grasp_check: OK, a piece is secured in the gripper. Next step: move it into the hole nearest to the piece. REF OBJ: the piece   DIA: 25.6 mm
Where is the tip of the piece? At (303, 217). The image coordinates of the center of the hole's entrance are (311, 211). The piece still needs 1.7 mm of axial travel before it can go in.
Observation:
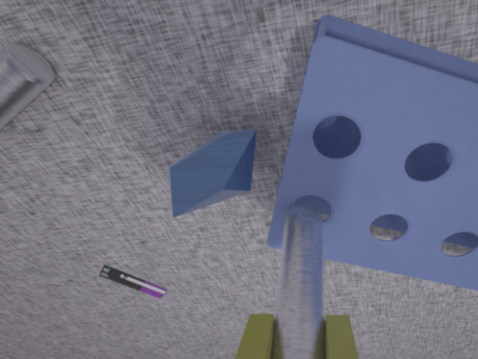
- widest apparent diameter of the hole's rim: 40 px
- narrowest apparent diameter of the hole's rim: 30 px
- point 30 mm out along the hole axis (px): (308, 244)
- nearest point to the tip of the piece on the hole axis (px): (311, 213)
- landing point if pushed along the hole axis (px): (304, 216)

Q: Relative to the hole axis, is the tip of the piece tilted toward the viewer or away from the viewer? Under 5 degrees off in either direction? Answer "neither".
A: neither

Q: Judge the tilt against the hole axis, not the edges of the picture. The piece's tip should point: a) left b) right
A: b

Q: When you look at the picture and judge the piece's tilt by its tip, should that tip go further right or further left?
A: The tip should go further right.

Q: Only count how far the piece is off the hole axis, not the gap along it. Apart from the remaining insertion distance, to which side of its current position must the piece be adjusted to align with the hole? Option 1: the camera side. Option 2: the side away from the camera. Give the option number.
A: 1

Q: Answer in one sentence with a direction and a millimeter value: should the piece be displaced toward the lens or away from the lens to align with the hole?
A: It should be displaced 4.6 mm toward the lens.
